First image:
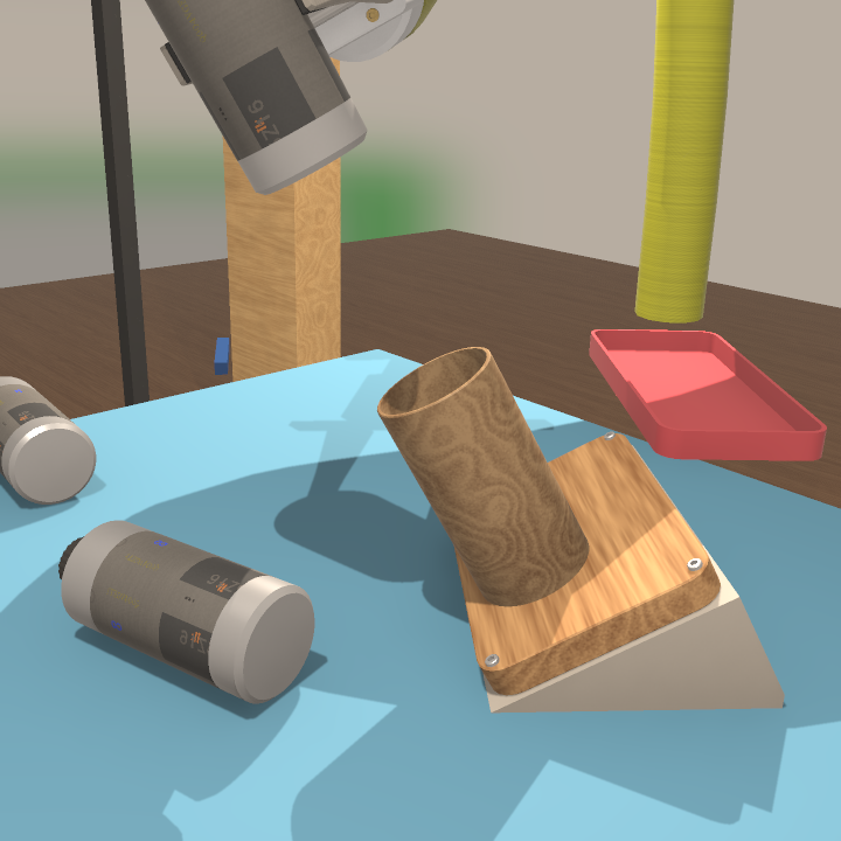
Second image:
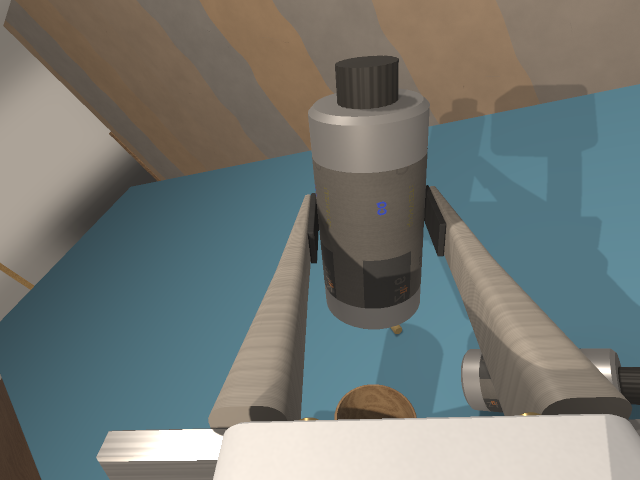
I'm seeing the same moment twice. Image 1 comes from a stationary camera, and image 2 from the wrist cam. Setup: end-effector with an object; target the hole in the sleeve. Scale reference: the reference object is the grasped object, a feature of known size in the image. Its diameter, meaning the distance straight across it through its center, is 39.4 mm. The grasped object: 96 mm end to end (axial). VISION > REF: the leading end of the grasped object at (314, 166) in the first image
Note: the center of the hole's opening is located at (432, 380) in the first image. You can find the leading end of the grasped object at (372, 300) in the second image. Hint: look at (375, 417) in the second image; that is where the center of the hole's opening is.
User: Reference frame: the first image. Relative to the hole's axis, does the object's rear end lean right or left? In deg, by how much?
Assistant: 0 degrees
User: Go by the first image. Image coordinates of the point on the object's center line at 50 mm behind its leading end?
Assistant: (228, 10)
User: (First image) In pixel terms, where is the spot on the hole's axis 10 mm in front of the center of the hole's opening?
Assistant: (419, 355)
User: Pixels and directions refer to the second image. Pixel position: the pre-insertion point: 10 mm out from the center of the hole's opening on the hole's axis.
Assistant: (374, 405)
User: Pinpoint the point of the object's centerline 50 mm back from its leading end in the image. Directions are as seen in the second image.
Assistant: (369, 195)
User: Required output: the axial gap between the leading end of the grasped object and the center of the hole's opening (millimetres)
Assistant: 79 mm
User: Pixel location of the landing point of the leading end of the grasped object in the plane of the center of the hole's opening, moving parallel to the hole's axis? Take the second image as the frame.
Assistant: (375, 416)
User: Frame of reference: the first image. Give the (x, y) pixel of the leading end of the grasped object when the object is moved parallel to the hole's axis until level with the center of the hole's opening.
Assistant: (431, 381)
